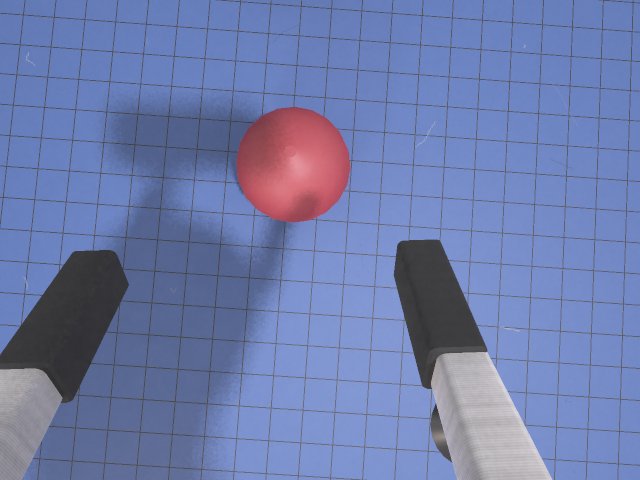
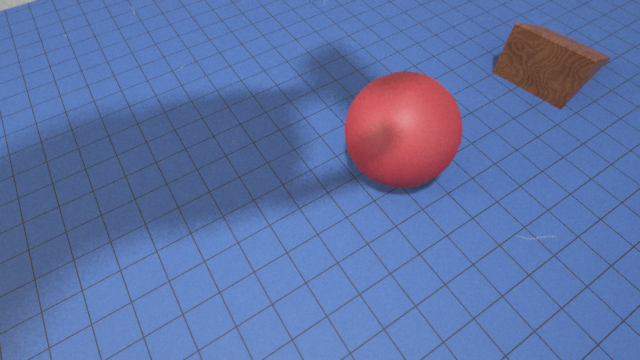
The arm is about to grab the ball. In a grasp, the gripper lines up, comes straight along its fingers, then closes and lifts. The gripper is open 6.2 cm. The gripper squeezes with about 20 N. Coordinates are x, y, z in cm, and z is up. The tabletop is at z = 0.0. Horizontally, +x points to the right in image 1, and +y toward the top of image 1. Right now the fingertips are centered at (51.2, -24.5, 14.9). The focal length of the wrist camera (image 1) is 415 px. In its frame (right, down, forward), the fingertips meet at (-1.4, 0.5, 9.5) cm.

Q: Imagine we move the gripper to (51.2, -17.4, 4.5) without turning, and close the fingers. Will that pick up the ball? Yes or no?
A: No

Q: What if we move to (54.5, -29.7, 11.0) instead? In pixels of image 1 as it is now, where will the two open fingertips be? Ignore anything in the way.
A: (282, 431) and (477, 423)

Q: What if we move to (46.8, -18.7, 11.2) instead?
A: (44, 87) and (237, 82)

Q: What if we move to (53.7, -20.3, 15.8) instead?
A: (227, 70) and (517, 63)

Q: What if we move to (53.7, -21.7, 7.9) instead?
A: (268, 195) and (422, 191)
